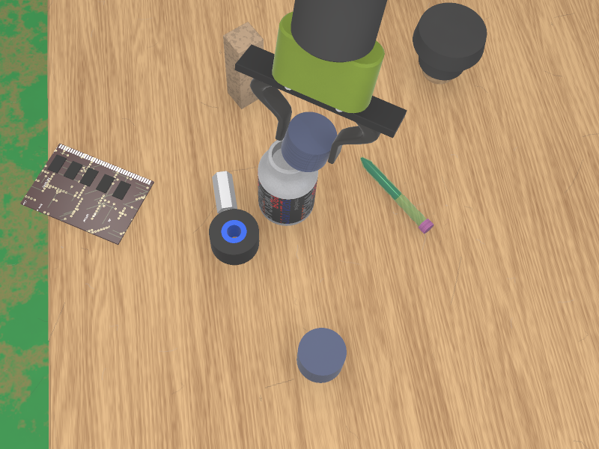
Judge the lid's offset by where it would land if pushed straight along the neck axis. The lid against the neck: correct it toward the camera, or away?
toward the camera
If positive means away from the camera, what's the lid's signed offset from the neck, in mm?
+1.3 mm
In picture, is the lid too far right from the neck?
Yes
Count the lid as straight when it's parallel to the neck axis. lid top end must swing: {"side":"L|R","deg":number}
{"side":"L","deg":10}
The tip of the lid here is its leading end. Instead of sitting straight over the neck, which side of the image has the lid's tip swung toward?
Left
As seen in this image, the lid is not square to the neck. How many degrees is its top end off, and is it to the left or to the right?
10 degrees, to the right
